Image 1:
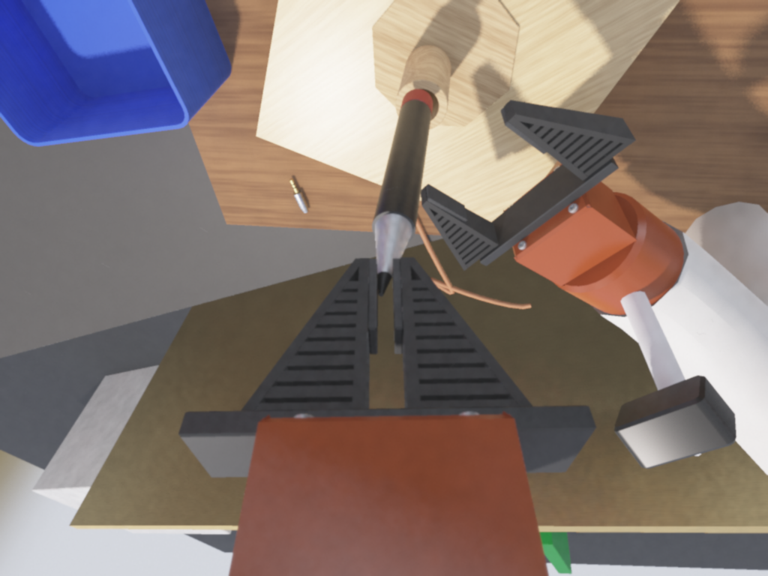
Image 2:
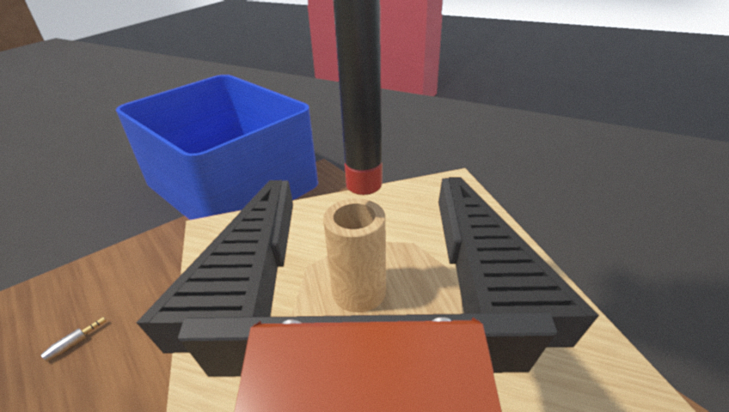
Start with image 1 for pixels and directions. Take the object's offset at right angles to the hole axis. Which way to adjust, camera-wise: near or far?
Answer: Far.
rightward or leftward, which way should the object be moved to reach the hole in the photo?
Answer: rightward
